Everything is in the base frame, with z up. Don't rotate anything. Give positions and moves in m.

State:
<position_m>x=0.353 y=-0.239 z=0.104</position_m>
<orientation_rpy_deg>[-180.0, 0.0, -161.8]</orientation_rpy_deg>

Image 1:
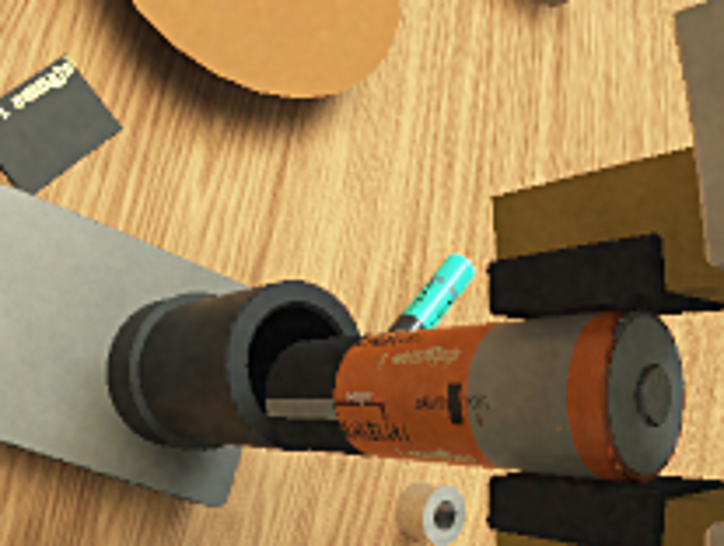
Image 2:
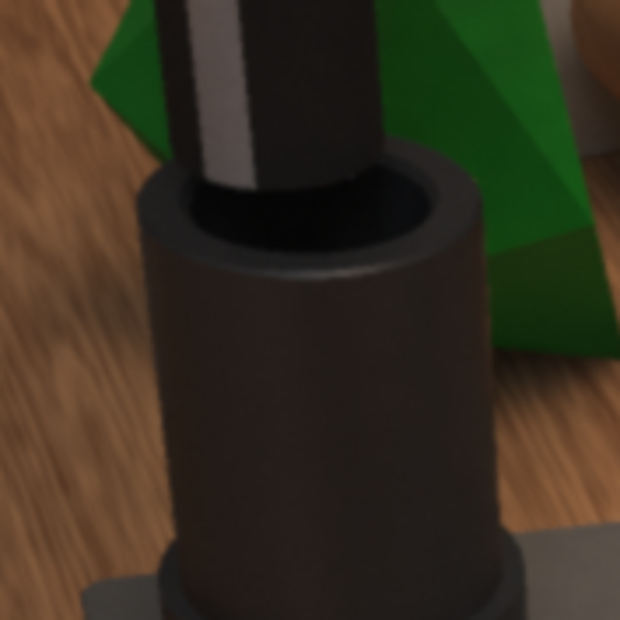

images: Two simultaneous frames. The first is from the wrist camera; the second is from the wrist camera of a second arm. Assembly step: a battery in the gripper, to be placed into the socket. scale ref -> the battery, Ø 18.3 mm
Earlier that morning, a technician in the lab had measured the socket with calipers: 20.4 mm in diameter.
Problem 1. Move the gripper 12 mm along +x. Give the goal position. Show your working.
Now at x=0.353 y=-0.239 z=0.104
Move by x=0.012 y=0.000 z=0.000
x: 0.353 + 0.012 = 0.365
y: -0.239 + 0.000 = -0.239
z: 0.104 + 0.000 = 0.104
Answer: x=0.365 y=-0.239 z=0.104
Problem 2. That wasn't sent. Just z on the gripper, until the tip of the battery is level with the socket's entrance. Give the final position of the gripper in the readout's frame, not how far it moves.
x=0.353 y=-0.239 z=0.102
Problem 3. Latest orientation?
[-180.0, 0.0, -161.8]
